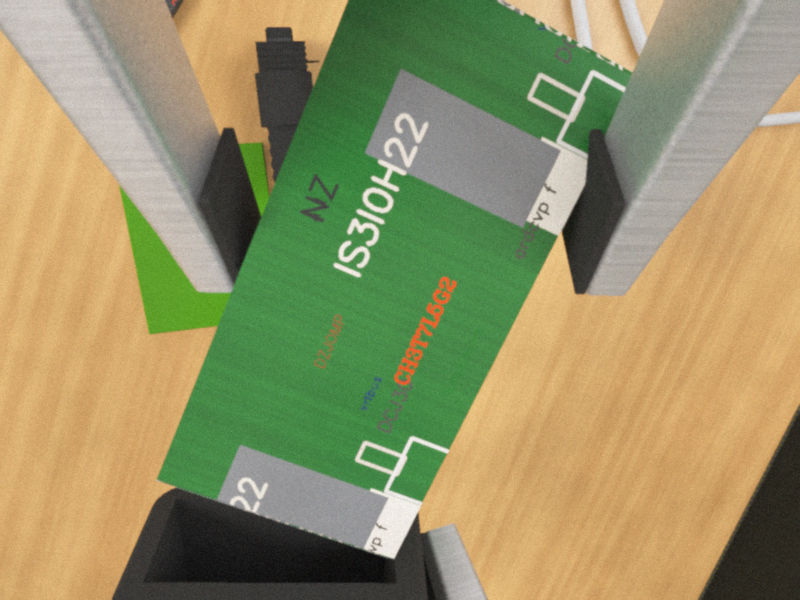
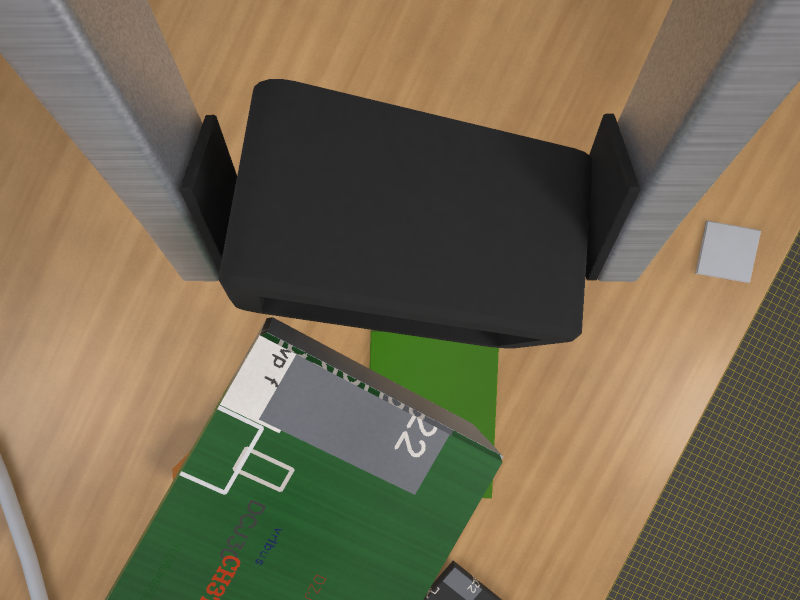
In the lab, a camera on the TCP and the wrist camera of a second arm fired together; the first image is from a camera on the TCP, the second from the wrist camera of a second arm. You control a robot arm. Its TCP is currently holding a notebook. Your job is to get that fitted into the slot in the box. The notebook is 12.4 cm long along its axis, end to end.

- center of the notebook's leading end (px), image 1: [284, 495]
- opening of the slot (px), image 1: [279, 538]
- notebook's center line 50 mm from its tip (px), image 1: [362, 323]
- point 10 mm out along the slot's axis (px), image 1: [279, 512]
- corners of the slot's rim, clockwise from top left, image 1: [175, 499], [392, 502], [396, 583], [142, 582]
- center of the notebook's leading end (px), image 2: [382, 383]
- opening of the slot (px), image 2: [396, 325]
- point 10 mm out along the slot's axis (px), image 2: [391, 368]
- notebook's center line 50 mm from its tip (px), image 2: [273, 571]
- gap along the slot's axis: 1.35 cm
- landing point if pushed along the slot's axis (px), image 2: [389, 325]
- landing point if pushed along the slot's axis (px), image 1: [285, 531]
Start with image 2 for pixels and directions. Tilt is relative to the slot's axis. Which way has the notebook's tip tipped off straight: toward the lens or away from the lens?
Toward the lens, by 10°.
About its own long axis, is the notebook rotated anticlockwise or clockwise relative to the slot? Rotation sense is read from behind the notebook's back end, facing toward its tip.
clockwise
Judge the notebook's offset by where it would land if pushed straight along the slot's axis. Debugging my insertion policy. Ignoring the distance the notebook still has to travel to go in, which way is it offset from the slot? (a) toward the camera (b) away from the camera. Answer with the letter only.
b
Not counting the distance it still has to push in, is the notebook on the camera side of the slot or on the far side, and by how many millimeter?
On the far side, 2.2 mm.
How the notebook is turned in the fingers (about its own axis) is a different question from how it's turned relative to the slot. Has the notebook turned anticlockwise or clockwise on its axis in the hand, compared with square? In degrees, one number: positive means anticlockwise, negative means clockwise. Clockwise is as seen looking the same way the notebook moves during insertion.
6
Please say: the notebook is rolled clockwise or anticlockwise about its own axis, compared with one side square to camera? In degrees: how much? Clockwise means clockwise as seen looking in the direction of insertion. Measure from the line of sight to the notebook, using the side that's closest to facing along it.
clockwise, 15 degrees
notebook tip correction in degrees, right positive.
-23
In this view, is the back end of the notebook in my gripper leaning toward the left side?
Yes
